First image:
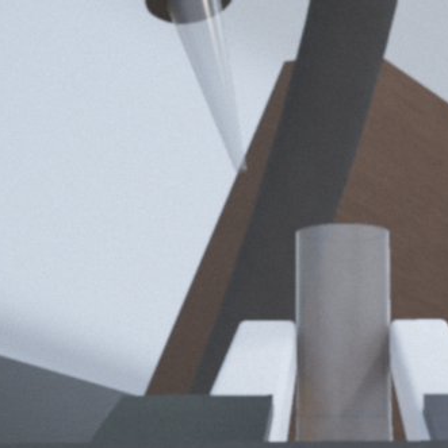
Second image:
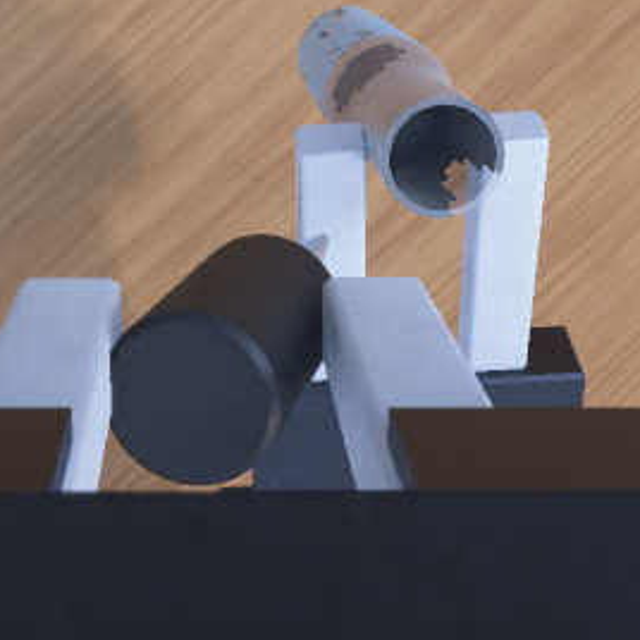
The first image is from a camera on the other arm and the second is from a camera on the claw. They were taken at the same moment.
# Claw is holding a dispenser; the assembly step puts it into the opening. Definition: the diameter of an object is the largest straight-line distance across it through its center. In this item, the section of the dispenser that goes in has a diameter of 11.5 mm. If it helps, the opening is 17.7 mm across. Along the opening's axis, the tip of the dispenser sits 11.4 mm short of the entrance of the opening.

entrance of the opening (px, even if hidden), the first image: (342, 233)
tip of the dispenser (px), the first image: (241, 171)
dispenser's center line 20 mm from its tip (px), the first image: (216, 83)
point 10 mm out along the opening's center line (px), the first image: (342, 189)
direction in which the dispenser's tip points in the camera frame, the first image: [0.27, 0.96, -0.10]
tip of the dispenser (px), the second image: (322, 240)
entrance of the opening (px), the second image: (442, 157)
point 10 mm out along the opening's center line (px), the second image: (453, 169)
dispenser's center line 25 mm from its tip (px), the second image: (289, 279)
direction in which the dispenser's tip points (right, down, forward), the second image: [0.28, -0.26, 0.92]
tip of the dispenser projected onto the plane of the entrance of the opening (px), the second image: (316, 224)
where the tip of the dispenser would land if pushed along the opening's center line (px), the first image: (240, 224)
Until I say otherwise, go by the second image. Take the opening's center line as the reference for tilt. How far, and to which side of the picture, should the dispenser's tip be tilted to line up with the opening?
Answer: 16° to the left
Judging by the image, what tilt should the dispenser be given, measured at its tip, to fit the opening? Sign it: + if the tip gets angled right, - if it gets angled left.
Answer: -16°
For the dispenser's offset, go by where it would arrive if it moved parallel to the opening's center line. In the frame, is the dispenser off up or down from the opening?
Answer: down
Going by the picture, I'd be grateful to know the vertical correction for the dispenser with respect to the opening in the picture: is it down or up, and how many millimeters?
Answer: Up, 11.3 mm
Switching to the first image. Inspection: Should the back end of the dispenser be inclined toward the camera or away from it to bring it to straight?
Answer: The back end should be inclined 2° toward the camera.
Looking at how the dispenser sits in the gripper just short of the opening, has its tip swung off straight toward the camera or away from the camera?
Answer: Its tip has swung 2° toward the camera.
